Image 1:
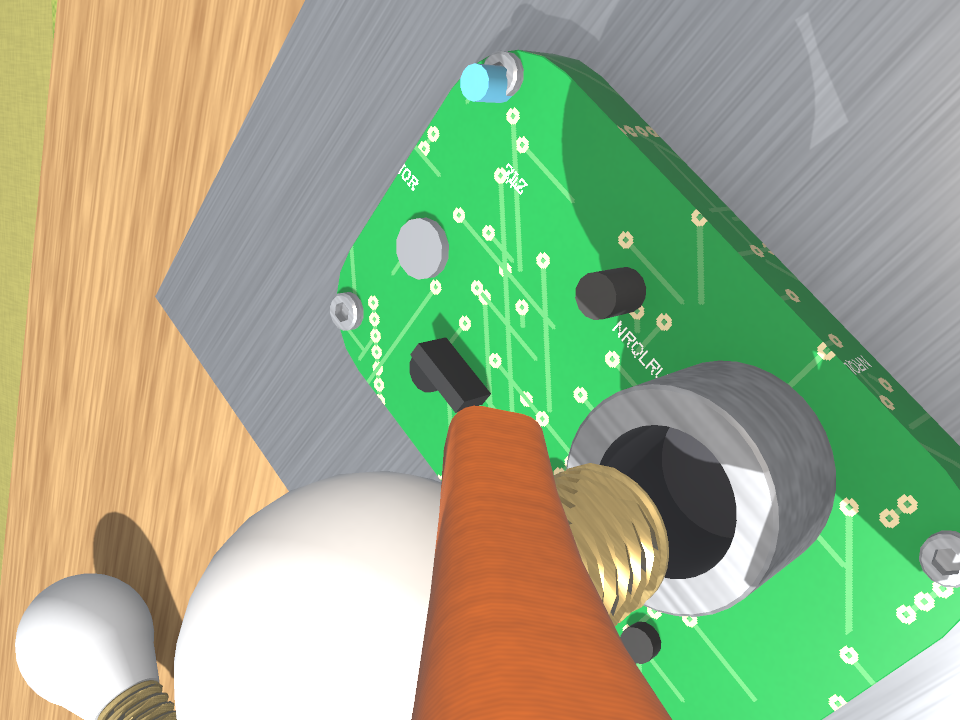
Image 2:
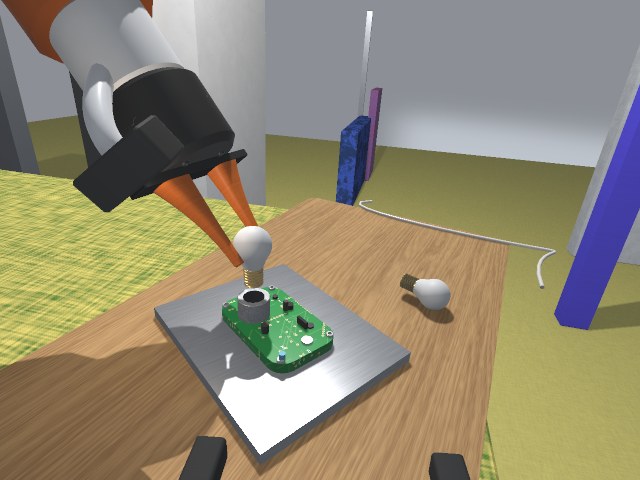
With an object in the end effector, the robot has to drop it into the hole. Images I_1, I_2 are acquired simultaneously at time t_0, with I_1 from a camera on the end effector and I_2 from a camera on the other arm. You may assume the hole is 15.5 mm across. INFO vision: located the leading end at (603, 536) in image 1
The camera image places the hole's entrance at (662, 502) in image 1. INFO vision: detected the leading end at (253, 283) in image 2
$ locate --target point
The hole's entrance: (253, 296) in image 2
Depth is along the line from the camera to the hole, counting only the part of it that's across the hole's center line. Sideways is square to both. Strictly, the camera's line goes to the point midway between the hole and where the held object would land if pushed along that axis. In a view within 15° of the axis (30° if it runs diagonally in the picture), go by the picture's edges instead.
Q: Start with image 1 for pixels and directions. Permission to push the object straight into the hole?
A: Yes. It's lined up and straight, so slide it straight in.
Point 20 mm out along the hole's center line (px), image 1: (546, 565)
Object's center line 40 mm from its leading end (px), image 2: (252, 231)
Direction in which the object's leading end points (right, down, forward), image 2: [-0.05, 0.91, 0.40]
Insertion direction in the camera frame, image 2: [-0.06, 0.91, 0.41]
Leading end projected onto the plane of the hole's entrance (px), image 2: (254, 296)
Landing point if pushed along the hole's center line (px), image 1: (662, 504)
